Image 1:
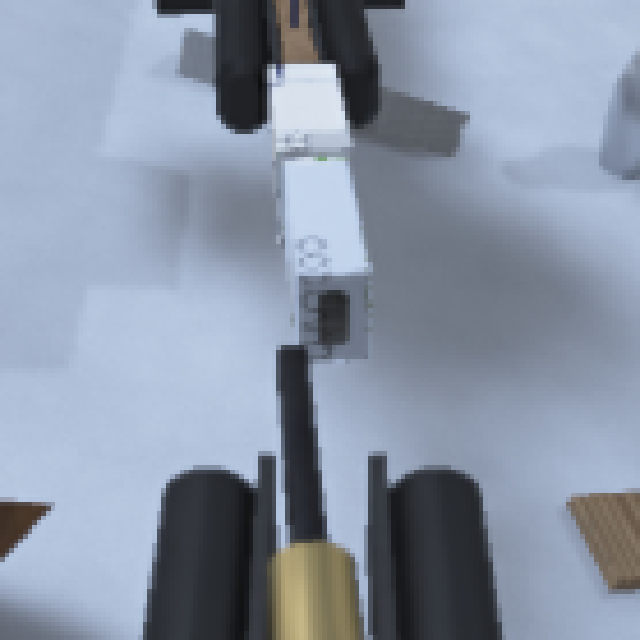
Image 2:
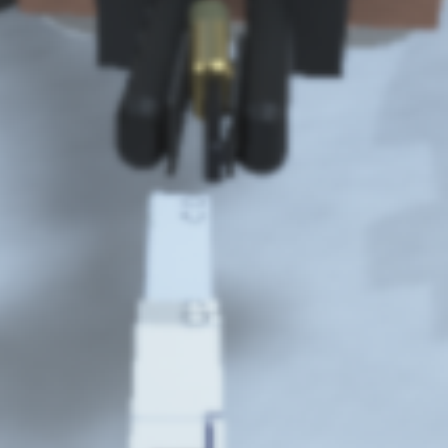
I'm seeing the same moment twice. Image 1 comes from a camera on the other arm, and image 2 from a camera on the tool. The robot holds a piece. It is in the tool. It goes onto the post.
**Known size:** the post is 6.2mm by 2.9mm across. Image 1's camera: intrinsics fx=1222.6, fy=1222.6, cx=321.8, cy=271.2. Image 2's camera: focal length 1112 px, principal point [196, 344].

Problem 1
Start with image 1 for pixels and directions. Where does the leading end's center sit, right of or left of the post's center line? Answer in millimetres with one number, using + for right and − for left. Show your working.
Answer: Leading end at [333, 318], post at [292, 366]
Gap along the axis ≈ 11.3 mm
Pushed straight on, it lands at [344, 394]
Its miss has a component of 48.2 px right
Scale that way ≈ 11.03 px/mm
Offset = 48.2 / 11.03 = 4.4 mm
Answer: +4.4

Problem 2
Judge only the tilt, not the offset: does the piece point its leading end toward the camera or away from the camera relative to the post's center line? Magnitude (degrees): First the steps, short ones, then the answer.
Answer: Leading end at [333, 318]
50 mm back along its center line: [301, 105]
If it were straight, that would be at [302, 88]
The difference has a component of 16.1 px away from the camera
At about 6.74 px/mm, that's 16.1 / 6.74 = 2.4 mm
Its rear end leans asin(2.4 / 50) = 3° that way, so its leading end points toward the camera
Answer: toward, 3°

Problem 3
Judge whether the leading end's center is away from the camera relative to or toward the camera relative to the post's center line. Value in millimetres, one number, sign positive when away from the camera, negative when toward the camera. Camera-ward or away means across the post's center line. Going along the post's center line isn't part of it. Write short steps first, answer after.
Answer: Image 1: leading end at [333, 318], post at [292, 366]
Image 2: leading end at [178, 229], post at [214, 165]
Let g be the gap along the axis, d the offset away from image 1's camera, and s the offset to the right in image 1
s ≈ 4.4 mm
In image 1 it looks 4.4 mm out along the axis: 0.64 g - 0.77 d + 0.02 s = 4.4
In image 2 it looks 7.9 mm out along the axis: 0.44 g + 0.89 d - 0.13 s = 7.9
Solving: g = 11.4 mm, d = 3.9 mm
Answer: +3.9
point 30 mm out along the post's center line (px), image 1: [277, 191]
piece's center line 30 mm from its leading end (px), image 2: [177, 378]
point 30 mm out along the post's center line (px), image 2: [219, 284]
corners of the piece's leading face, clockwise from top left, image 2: [149, 192], [209, 193], [206, 264], [149, 264]
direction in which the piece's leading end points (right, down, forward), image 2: [-0.01, -0.62, 0.79]
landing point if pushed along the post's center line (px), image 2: [179, 188]

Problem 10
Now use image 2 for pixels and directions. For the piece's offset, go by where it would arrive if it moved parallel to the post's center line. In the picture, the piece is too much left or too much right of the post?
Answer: Too much left

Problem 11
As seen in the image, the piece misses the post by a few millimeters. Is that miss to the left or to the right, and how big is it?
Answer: To the left, 4.8 mm

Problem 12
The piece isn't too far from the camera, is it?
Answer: Yes, it is.

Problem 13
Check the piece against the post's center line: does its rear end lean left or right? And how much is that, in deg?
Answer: 0°
